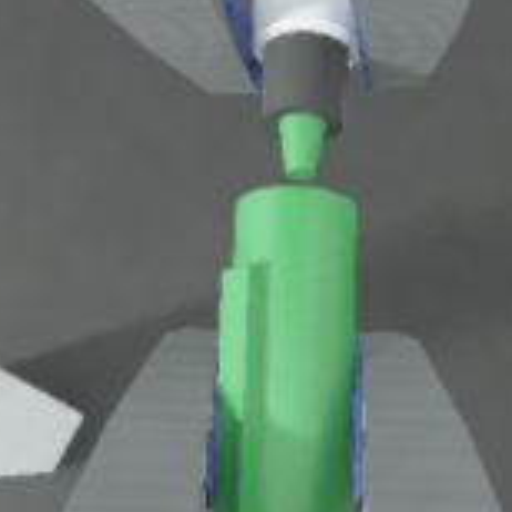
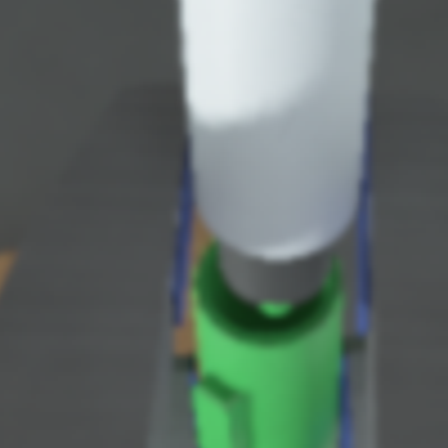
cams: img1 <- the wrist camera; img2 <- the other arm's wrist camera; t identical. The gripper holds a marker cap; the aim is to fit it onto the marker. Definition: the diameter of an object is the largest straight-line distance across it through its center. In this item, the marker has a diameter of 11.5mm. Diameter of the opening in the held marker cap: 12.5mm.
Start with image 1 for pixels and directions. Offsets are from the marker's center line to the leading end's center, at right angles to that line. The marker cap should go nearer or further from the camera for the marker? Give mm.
Nearer, 4 mm.
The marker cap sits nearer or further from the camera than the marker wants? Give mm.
Further, 4 mm.
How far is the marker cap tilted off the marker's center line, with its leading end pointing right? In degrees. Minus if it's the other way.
-1
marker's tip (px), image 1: (300, 173)
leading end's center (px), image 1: (296, 206)
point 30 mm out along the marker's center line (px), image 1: (289, 409)
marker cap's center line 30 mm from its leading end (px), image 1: (290, 439)
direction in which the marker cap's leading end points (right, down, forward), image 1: [0.03, -0.96, 0.27]
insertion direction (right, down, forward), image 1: [0.05, -0.95, 0.29]
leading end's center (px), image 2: (267, 280)
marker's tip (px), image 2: (276, 298)
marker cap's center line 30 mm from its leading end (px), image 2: (272, 418)
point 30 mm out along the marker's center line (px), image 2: (275, 444)
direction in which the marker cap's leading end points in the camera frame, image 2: [-0.02, -0.69, -0.73]
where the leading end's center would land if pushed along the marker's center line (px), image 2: (267, 264)
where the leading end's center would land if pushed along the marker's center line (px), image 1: (297, 185)
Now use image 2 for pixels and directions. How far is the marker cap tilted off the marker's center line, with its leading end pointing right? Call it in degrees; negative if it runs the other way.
-1
